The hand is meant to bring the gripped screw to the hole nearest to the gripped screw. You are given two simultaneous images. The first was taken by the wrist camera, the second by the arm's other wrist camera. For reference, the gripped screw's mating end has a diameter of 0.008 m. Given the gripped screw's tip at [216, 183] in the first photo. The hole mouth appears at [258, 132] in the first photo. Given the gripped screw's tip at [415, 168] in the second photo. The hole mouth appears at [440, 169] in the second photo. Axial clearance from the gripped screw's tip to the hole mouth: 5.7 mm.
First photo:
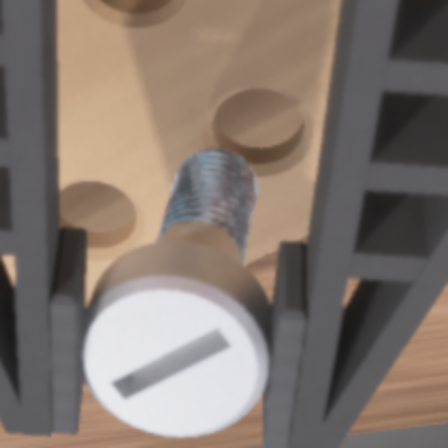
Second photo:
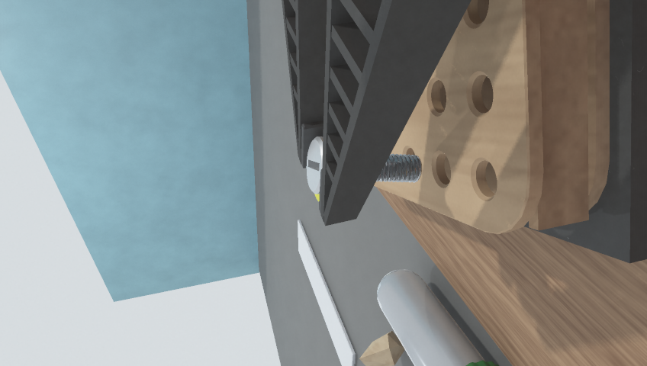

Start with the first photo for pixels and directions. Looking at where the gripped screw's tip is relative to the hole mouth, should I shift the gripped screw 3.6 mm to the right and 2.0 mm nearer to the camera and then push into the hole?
No. Swing the gripped screw's rear end 5° to the right and 10° further from the camera, pivoting on its tip. Then make that move, and slide it straight in.
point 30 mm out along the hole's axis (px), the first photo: [247, 350]
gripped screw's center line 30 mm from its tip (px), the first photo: [170, 363]
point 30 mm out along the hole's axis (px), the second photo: [338, 186]
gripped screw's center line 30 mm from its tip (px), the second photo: [314, 165]
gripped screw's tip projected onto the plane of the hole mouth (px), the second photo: [433, 165]
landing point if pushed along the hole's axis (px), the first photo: [219, 147]

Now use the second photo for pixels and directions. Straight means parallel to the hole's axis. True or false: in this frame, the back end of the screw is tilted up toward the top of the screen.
True
